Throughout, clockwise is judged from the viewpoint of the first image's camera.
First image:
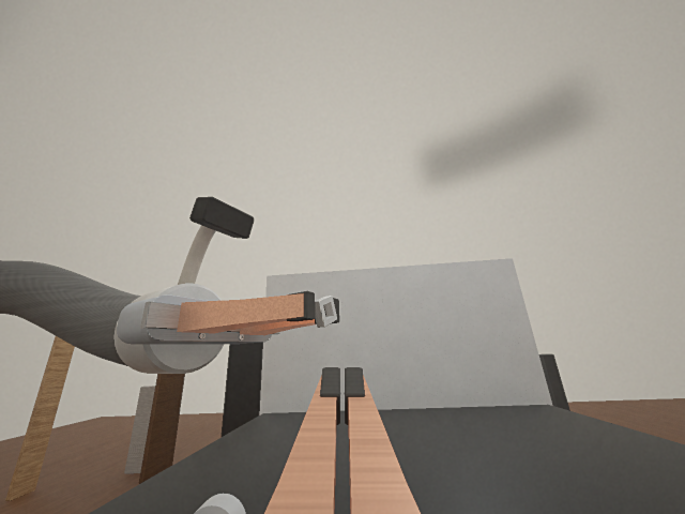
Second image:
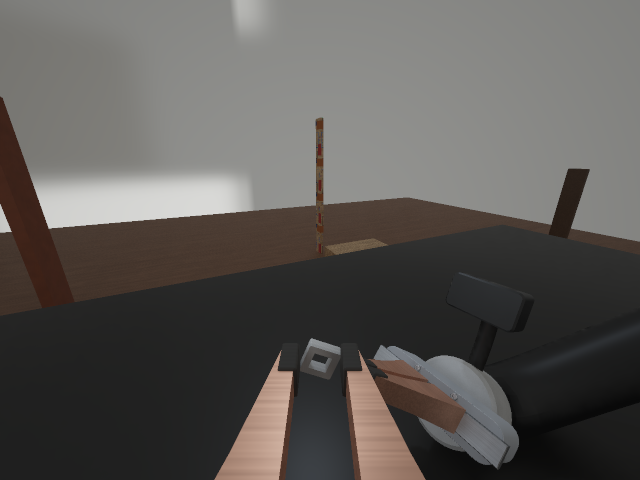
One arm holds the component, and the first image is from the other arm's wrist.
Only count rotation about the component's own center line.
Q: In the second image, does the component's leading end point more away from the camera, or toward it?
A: Away
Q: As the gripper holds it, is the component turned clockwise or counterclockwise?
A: Counterclockwise
